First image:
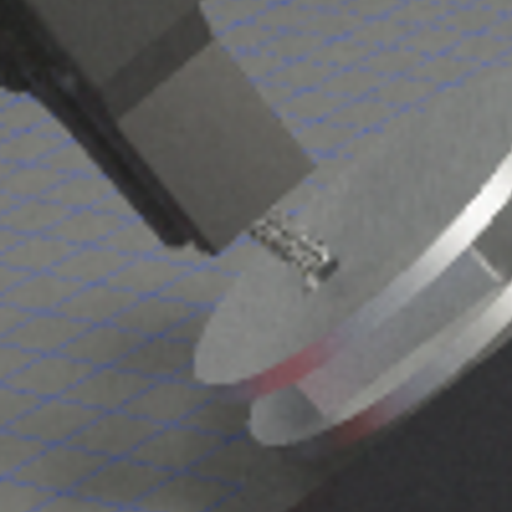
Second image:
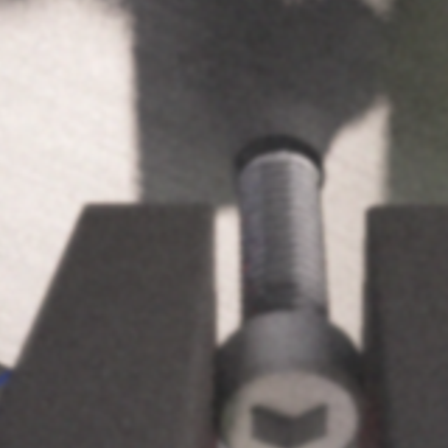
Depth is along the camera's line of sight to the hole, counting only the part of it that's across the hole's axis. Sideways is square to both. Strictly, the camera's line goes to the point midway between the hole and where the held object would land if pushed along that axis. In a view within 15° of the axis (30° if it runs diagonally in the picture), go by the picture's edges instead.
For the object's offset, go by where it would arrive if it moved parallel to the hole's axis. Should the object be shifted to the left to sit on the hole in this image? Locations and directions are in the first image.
Yes
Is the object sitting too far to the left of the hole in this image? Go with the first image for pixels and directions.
No
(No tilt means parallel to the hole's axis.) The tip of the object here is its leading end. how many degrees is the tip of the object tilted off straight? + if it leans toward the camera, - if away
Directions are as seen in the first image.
-3°
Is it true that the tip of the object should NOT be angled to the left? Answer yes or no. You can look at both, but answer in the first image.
no
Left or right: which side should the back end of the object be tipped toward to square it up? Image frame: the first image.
Right
